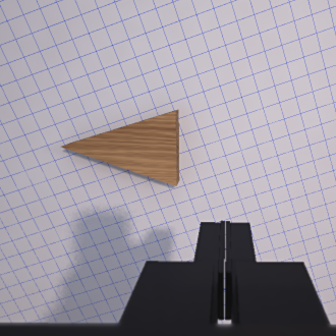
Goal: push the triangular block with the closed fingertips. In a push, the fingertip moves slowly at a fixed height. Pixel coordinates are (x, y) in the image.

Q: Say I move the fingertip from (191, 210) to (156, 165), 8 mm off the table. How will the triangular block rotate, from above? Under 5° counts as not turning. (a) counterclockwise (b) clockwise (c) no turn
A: a
